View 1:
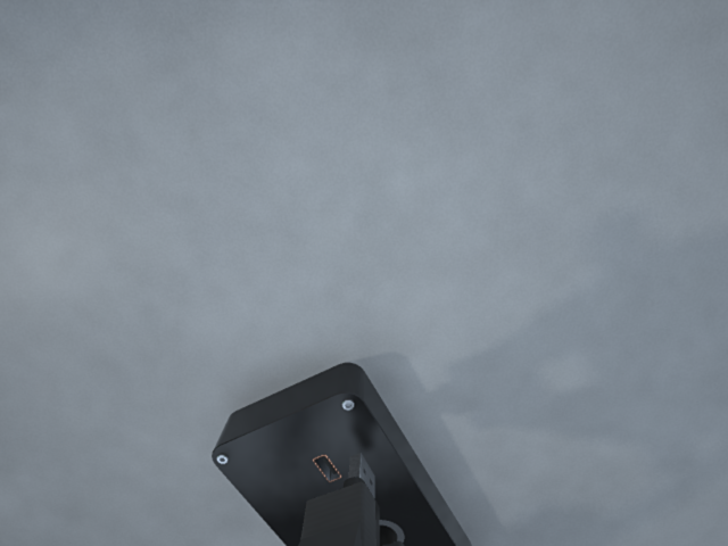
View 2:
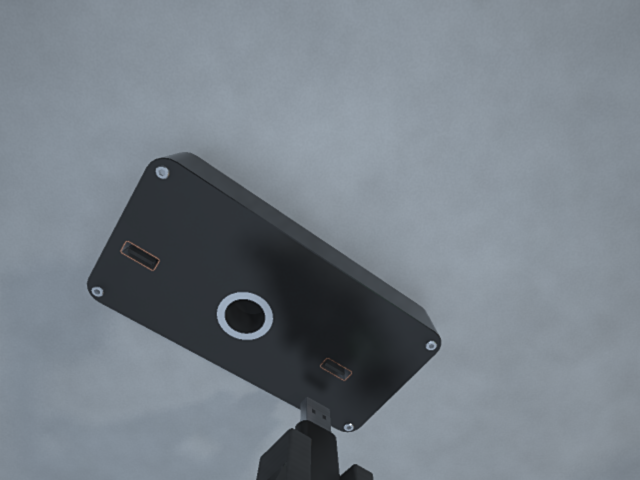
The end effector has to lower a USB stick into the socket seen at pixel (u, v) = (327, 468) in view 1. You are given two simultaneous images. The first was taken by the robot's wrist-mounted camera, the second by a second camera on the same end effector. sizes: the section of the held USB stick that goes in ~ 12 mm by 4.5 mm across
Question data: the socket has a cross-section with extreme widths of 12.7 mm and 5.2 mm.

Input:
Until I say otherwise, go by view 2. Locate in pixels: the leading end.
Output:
x=315, y=405
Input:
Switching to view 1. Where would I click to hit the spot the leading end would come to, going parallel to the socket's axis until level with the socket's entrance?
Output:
x=362, y=452
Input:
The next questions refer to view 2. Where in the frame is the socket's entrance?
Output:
x=336, y=369
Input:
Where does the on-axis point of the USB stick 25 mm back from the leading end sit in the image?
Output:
x=316, y=466
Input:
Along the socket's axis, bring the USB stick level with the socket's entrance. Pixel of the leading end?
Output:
x=315, y=394
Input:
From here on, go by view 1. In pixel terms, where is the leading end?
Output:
x=362, y=466
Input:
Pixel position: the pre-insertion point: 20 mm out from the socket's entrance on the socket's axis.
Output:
x=321, y=517
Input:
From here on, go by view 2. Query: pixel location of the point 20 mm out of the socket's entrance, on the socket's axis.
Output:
x=338, y=409
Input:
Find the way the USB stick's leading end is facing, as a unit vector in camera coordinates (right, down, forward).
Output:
[-0.04, -0.36, 0.93]
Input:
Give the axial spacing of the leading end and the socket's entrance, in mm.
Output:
6 mm
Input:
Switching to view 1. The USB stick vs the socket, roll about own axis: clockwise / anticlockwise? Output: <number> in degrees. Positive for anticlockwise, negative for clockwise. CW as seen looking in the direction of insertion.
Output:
-3
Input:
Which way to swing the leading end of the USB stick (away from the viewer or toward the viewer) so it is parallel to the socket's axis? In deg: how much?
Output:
toward, 2°
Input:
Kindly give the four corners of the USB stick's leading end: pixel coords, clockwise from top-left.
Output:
x=349, y=456, x=361, y=452, x=375, y=475, x=363, y=479
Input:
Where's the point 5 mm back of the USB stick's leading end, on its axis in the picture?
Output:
x=362, y=477
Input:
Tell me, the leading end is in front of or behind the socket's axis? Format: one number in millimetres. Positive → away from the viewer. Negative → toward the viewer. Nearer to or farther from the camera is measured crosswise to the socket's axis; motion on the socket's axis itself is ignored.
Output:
-9
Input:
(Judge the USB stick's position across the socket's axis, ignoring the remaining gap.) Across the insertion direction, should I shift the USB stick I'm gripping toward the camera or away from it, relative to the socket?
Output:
I should shift it away from the camera.
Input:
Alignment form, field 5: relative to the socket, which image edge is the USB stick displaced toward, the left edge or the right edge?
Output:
Right edge
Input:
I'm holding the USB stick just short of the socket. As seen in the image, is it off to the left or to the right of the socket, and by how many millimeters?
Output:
To the right, 13 mm
